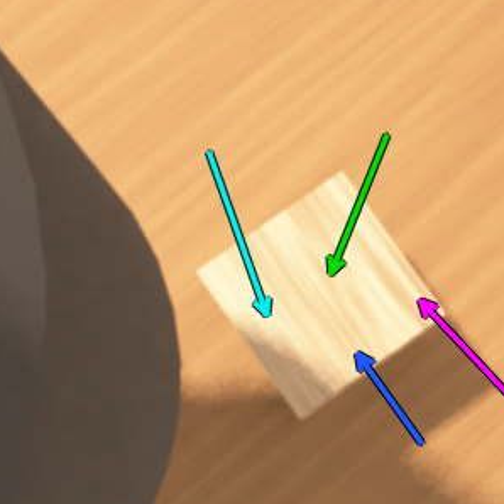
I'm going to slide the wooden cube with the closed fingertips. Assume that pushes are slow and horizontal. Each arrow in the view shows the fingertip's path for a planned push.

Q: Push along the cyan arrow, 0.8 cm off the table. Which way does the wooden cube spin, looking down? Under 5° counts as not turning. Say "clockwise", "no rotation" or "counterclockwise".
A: counterclockwise
